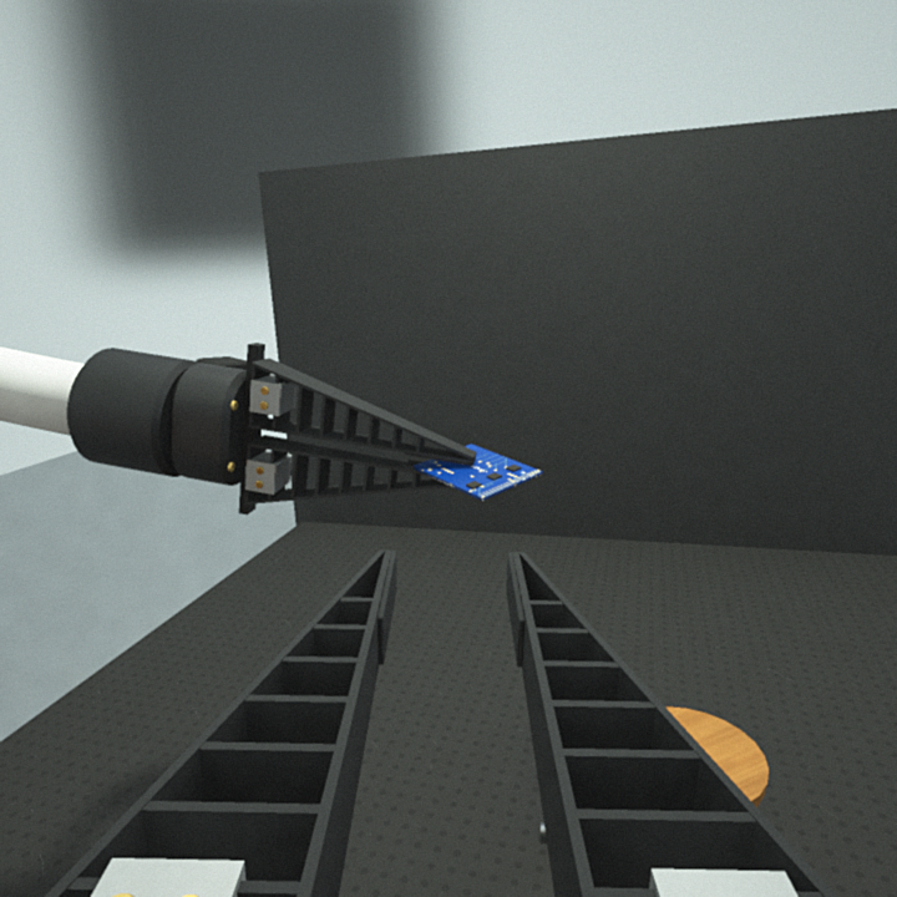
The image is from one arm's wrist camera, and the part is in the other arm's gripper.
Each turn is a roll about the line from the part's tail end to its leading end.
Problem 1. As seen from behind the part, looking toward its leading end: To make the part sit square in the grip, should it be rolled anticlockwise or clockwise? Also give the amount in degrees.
Anticlockwise, 12°
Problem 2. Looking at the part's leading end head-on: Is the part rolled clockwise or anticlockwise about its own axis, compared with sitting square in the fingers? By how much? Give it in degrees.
Anticlockwise, 12°
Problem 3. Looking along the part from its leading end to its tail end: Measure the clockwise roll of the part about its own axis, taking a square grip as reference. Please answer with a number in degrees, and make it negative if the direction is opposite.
-12
